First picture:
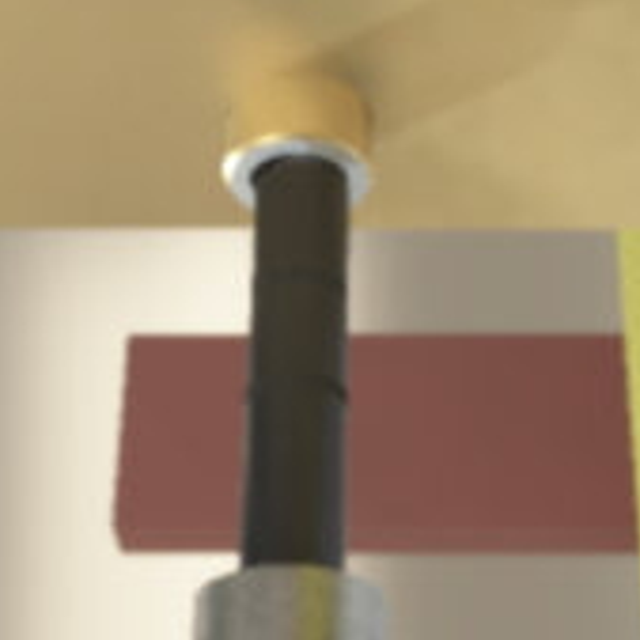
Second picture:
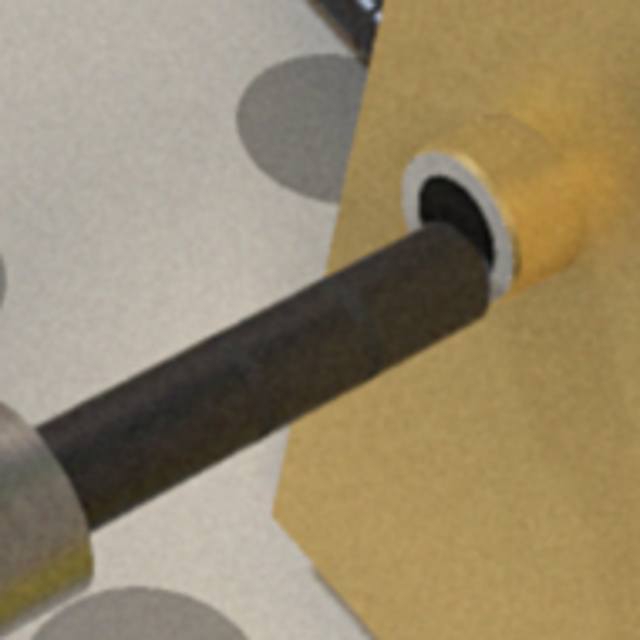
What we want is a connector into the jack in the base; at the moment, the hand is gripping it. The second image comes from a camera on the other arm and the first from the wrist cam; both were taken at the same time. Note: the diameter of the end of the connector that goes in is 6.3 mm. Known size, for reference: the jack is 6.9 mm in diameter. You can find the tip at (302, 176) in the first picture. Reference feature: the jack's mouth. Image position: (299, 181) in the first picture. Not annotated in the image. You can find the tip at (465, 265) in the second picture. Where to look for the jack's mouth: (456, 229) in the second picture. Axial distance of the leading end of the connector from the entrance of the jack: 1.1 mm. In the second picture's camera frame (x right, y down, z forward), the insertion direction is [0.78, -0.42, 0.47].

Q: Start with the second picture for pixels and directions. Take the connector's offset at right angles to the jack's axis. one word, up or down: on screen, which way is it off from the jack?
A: down
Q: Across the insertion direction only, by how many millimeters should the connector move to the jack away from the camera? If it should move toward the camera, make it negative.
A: +0.8 mm
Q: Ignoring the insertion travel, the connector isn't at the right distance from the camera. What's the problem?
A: It's too close to the camera.
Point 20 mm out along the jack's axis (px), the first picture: (291, 445)
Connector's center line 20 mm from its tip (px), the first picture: (295, 446)
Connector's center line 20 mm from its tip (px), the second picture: (186, 414)
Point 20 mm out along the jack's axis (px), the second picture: (180, 373)
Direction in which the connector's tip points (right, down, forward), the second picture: [0.78, -0.42, 0.47]
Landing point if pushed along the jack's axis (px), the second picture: (480, 258)
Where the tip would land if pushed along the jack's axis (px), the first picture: (303, 162)
